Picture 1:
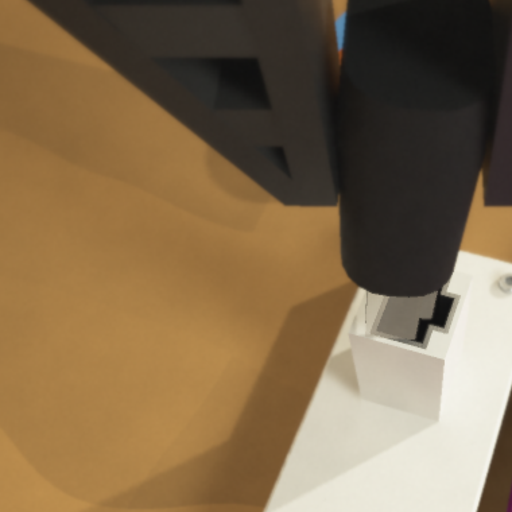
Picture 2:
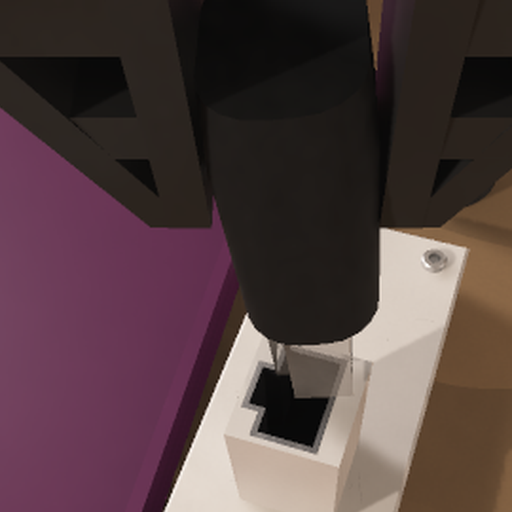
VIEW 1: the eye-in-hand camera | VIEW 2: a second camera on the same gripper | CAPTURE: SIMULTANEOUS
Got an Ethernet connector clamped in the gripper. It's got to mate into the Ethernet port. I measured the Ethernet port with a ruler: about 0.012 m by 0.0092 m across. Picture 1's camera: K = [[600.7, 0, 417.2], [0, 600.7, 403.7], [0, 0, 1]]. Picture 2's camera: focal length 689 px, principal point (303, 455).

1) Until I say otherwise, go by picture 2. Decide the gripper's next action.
Tilt the Ethernet connector's rear end 6° right, pivoting on its tip. Turn it 17° clockwise, as seen from its rear end. Move the Ethernet connector 3 mm left and 3 mm to the near side. Then slide it straight in.
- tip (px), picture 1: (390, 301)
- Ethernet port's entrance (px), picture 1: (412, 303)
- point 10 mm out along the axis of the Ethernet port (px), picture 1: (411, 260)
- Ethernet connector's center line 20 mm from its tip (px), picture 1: (401, 200)
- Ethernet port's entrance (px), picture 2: (299, 397)
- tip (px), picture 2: (323, 355)
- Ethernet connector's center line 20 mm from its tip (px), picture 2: (307, 234)
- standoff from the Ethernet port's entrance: 5 mm
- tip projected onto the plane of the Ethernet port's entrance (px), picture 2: (322, 376)
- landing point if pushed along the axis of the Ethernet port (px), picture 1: (392, 320)
